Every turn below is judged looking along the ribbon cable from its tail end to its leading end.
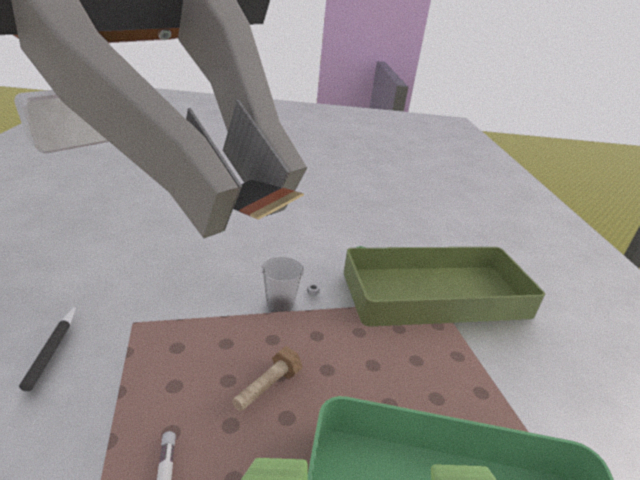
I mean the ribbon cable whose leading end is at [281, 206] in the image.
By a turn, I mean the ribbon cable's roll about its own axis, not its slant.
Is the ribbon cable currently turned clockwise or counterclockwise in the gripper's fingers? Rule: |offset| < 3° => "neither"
clockwise
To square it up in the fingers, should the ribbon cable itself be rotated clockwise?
no
